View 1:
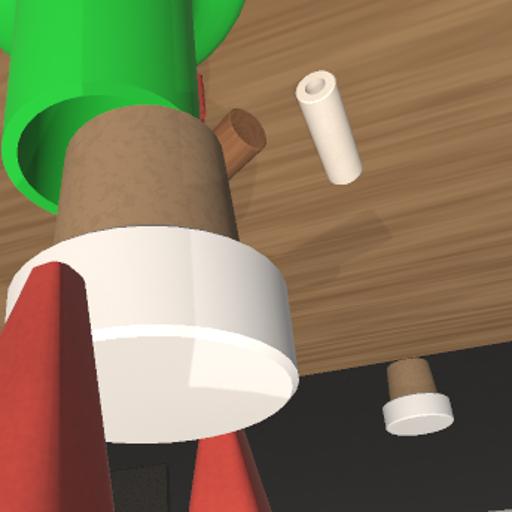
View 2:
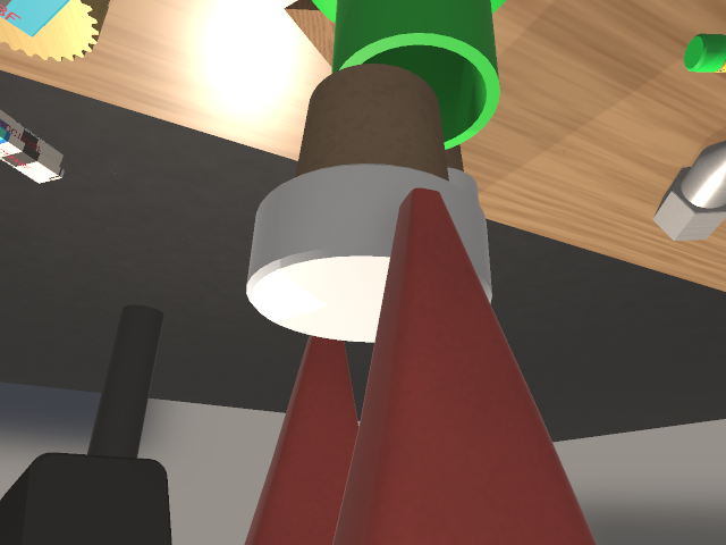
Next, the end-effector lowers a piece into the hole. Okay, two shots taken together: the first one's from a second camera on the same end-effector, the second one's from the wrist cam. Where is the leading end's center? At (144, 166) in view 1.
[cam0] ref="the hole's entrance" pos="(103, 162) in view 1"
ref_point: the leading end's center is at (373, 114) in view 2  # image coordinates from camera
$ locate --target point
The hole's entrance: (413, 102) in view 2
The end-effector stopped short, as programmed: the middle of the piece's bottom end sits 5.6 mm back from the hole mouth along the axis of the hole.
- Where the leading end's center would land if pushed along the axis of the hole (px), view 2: (374, 94)
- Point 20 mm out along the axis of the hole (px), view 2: (414, 178)
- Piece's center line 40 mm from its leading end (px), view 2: (368, 287)
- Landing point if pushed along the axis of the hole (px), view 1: (144, 142)
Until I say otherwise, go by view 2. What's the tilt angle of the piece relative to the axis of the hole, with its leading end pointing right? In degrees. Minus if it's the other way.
0
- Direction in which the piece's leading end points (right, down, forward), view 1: [-0.03, -0.90, 0.43]
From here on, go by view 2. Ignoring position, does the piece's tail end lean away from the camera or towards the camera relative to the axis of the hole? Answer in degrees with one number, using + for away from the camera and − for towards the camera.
0
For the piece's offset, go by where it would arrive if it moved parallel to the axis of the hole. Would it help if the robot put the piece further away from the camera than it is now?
Yes
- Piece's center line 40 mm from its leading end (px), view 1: (149, 375)
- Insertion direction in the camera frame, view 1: [-0.03, -0.90, 0.43]
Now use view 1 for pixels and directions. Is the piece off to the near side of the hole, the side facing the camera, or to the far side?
near
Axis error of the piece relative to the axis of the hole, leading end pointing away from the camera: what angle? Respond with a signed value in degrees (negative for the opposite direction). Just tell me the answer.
0
